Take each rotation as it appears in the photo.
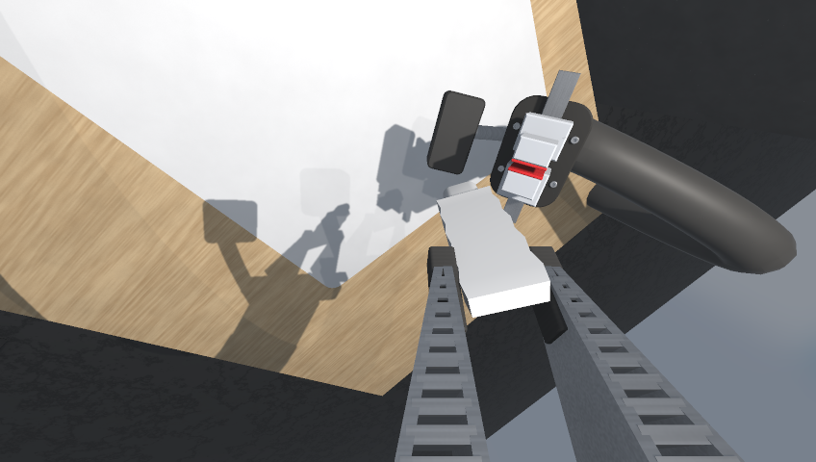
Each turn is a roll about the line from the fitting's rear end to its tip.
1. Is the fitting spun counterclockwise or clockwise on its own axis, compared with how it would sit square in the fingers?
Counterclockwise
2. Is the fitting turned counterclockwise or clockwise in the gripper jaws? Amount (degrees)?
Counterclockwise, 17°
